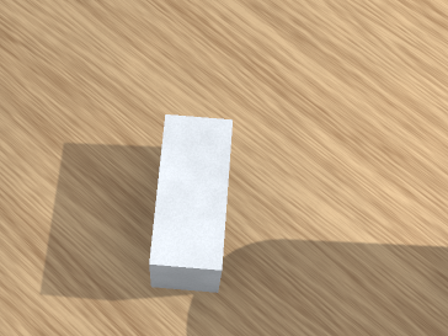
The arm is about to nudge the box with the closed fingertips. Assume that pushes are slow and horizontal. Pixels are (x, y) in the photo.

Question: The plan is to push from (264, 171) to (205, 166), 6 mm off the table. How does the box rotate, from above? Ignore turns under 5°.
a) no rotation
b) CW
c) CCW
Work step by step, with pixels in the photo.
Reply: In the photo, it goes mostly left.
The center of mass is at (191, 203). Projected to the push's height, it's at (191, 212).
The push's line passes above the center of mass.
Pushing left, above the center of mass, turns it counterclockwise.
Answer: c
